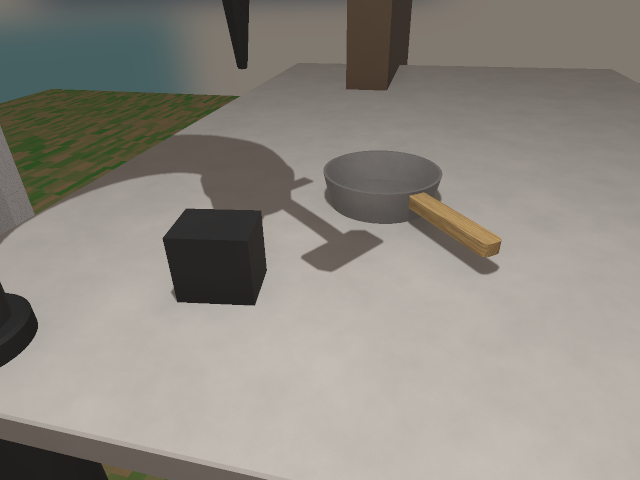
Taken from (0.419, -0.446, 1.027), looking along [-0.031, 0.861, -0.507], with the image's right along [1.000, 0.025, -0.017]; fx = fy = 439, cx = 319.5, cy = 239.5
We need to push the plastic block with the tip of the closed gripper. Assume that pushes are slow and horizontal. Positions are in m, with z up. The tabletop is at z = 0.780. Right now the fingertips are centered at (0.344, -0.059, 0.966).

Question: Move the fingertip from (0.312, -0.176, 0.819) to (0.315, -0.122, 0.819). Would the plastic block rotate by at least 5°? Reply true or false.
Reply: false
